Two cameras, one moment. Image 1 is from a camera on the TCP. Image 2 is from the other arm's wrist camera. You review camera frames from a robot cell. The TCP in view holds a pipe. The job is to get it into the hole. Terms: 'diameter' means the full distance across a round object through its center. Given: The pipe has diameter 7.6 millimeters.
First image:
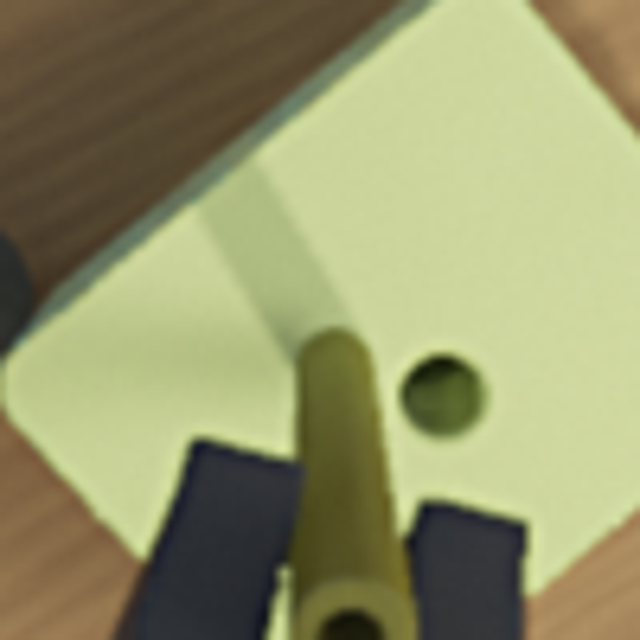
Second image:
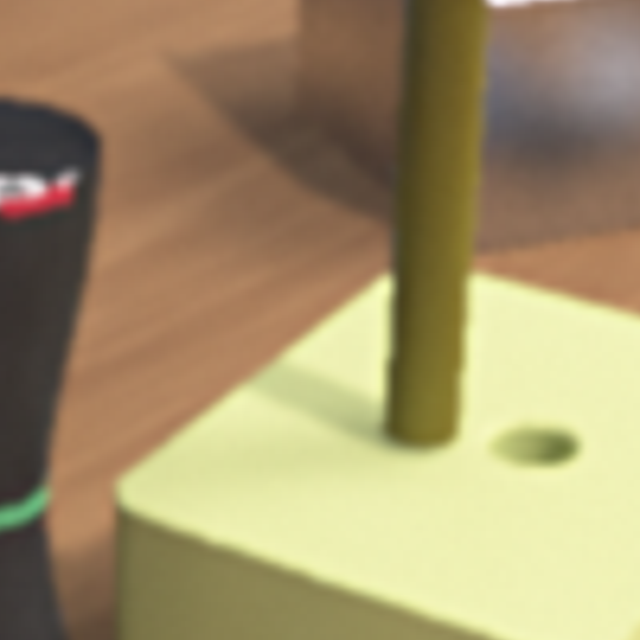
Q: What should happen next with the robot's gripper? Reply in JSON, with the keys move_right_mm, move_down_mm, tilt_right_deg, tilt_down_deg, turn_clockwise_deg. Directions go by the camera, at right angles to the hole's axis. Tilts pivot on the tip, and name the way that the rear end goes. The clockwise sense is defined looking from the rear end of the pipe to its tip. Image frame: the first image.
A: {"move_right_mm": 10.0, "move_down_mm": 3.5, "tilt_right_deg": 0, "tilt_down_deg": 0, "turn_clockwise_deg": 0}

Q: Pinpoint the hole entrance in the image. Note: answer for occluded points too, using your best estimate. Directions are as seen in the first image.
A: [441, 396]

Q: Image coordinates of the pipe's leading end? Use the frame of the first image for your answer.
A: [335, 366]

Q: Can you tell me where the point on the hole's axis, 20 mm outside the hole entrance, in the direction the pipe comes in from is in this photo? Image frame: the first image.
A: [453, 441]

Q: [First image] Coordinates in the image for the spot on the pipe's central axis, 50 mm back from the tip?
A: [342, 492]

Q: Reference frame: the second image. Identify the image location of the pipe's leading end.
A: [421, 430]

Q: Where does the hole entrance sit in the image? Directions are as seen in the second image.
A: [531, 442]

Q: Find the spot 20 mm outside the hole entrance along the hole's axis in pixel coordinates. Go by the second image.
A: [547, 252]

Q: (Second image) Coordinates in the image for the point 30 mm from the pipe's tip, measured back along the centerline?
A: [439, 138]

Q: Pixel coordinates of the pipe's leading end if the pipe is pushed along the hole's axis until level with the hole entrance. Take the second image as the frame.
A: [421, 440]

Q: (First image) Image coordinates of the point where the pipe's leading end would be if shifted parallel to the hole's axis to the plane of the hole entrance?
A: [335, 364]
